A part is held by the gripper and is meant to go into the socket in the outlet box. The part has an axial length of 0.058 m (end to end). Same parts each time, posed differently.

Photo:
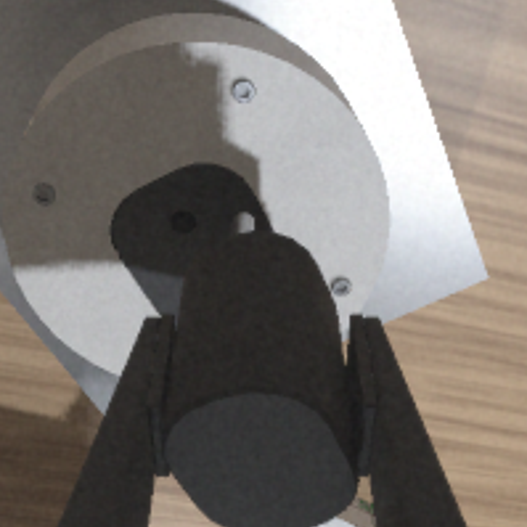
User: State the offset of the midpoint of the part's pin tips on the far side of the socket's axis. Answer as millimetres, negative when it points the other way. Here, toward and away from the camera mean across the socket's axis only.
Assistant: -4.4

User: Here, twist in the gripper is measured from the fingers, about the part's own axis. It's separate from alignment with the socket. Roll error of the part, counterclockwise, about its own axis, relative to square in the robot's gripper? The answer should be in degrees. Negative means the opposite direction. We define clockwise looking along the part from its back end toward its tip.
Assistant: 23

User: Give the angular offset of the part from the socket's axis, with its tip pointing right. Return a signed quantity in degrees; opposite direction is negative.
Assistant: 5

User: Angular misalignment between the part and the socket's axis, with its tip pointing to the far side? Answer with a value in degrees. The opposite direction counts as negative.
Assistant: -3

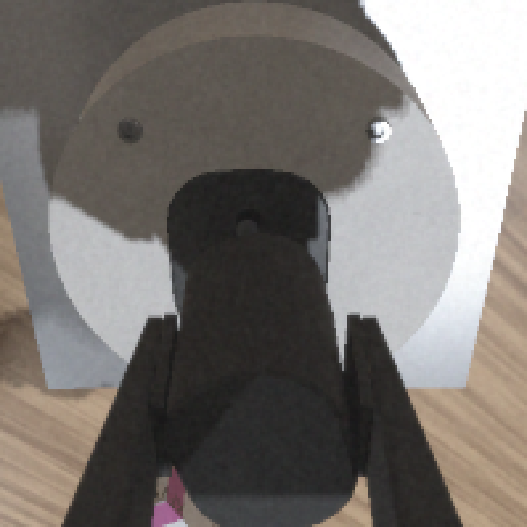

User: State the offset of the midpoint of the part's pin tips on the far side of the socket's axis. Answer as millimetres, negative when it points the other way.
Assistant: 0.9

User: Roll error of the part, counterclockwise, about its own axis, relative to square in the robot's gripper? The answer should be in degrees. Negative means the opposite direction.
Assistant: 17

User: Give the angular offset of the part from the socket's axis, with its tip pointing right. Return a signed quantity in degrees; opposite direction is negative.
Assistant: 0

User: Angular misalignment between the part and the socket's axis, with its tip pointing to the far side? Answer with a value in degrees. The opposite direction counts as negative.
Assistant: 2

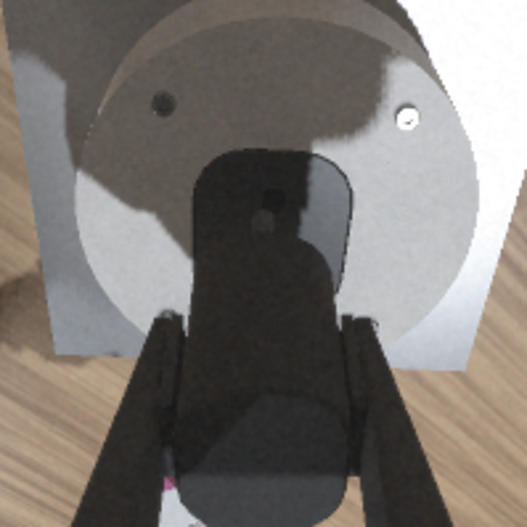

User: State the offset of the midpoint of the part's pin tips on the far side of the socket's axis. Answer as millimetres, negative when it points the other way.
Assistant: 0.6

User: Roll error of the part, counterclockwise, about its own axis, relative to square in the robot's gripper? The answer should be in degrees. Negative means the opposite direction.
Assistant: -1

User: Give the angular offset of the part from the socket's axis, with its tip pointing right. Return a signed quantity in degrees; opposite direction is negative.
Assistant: 0

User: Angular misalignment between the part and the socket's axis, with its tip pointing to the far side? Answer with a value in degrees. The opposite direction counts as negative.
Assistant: 0

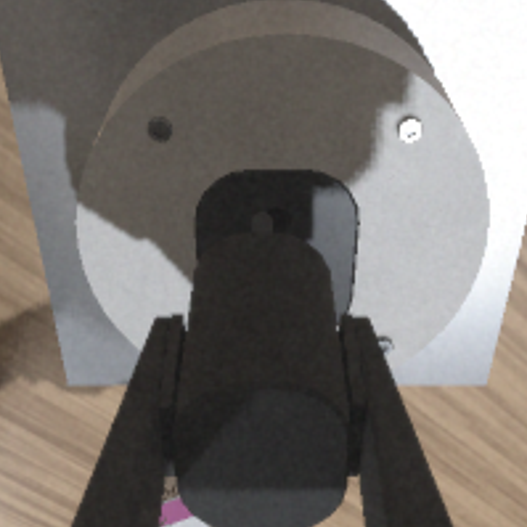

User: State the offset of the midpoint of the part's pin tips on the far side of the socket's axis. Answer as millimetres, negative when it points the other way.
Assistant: -0.1

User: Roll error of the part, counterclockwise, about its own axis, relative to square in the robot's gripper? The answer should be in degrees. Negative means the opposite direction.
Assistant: 0

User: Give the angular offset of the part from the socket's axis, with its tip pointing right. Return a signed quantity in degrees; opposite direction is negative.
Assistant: 0

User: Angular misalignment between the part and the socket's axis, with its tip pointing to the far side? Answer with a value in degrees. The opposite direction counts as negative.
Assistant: 0

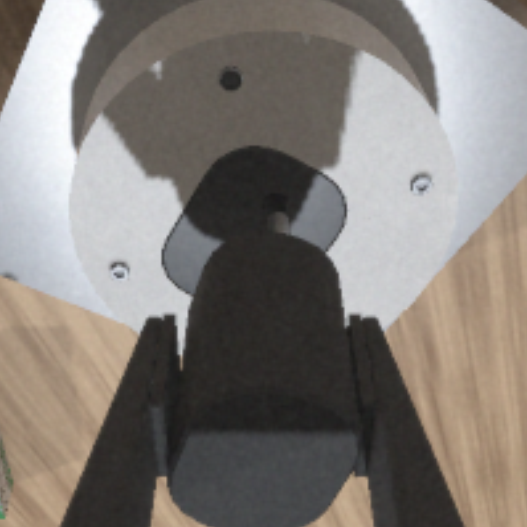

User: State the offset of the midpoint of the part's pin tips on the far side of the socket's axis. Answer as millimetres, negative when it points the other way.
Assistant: -2.0

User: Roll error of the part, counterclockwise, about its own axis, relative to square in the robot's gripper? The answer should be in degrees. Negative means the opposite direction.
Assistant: -20

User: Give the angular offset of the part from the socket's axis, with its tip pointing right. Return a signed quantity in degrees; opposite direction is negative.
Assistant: 4

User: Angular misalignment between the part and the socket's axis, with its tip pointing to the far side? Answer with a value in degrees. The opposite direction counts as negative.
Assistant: 3

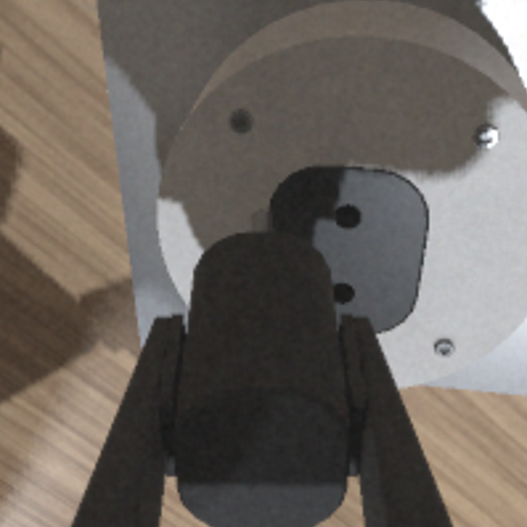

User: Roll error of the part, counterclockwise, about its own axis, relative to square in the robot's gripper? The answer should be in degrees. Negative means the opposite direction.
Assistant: 0

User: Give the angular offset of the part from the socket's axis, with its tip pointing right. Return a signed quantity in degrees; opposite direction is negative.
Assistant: -9

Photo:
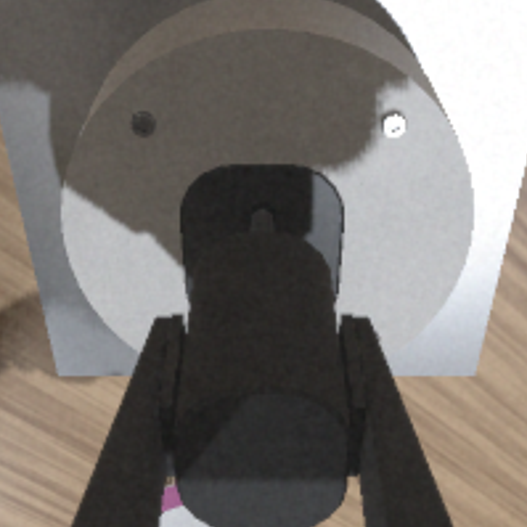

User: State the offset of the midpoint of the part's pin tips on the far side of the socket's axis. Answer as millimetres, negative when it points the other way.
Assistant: 0.0

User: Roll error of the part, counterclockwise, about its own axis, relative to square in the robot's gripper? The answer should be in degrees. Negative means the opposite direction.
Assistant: 0

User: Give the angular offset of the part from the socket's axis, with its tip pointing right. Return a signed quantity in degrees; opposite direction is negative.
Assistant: 0

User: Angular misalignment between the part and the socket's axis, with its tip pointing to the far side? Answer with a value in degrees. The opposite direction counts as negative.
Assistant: 0

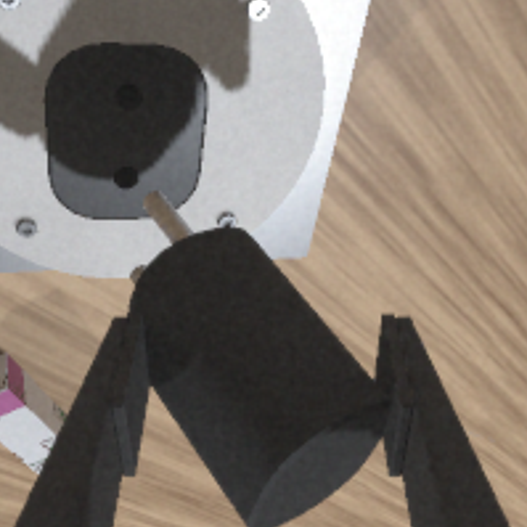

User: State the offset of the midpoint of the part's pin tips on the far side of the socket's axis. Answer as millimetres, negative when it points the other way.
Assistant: 4.8

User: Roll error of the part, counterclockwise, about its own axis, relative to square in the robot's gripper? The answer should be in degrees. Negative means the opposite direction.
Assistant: -18

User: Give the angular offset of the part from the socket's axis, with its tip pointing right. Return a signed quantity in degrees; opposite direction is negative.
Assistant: -18

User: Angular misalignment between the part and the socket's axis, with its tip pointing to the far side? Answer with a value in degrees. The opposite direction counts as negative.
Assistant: -13
